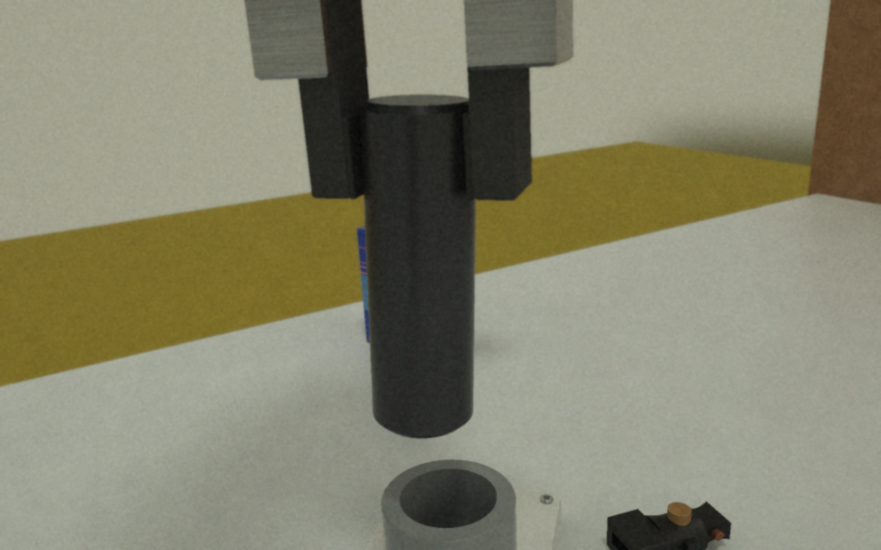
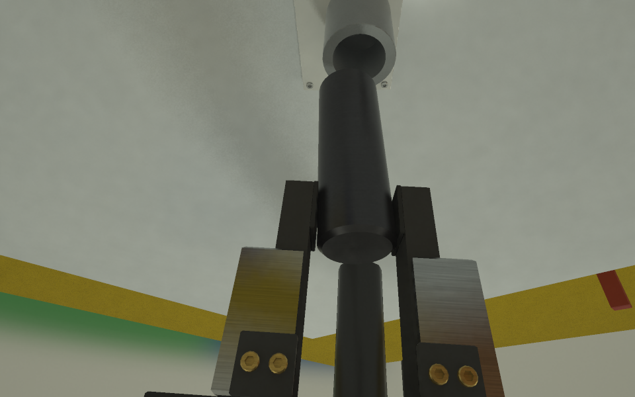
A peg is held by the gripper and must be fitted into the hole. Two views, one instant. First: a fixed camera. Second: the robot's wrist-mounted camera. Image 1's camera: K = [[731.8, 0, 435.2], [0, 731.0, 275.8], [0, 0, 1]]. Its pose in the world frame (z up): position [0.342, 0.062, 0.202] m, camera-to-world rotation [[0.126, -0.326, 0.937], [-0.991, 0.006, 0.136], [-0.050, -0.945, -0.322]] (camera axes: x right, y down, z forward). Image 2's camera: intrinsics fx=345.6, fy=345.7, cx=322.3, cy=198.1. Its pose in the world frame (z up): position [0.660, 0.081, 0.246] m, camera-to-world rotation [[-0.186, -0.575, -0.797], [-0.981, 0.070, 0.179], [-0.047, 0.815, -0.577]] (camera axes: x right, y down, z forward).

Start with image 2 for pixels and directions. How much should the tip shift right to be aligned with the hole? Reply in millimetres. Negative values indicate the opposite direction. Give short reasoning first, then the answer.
Tip at (347, 91), hole at (359, 59)
Gap along the axis ≈ 29.3 mm
Pushed straight in, it lands at (347, 60)
Its miss has a component of 11.2 px left
Scale that way ≈ 1.69 px/mm
Offset = 11.2 / 1.69 = 6.6 mm
Answer: 6.6

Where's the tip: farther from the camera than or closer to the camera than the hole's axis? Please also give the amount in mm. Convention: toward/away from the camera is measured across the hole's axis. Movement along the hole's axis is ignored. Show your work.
Image 2: tip at (347, 91), hole at (359, 59)
Image 1: tip at (423, 414), hole at (448, 496)
Let g be the gap along the axis, d the offset away from image 2's camera, and s the offset to the right in image 2
s ≈ -6.6 mm
In image 2 it looks 15.9 mm out along the axis: 0.54 g + 0.84 d + 0.02 s = 15.9
In image 1 it looks 24.7 mm out along the axis: 0.81 g - 0.56 d - 0.15 s = 24.7
Solving: g = 29.4 mm, d = 0.2 mm
Answer: Farther, 0.2 mm

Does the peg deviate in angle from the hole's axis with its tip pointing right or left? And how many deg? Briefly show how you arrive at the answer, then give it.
Tip at (347, 91)
50 mm back along its center line: (351, 160)
If it were straight, that would be at (346, 160)
The difference has a component of 4.8 px right
At about 2.16 px/mm, that's 4.8 / 2.16 = 2.2 mm
Its back end leans asin(2.2 / 50) = 3° that way, so its tip points left
Answer: Left, 3°
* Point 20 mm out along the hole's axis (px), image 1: (445, 442)
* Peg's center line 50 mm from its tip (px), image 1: (420, 262)
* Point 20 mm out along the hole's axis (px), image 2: (359, 80)
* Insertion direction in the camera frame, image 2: [0.05, -0.82, 0.58]
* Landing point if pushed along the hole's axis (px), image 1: (428, 494)

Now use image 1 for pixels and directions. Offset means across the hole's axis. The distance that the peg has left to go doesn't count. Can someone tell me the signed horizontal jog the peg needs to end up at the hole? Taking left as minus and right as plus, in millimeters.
+6.4 mm
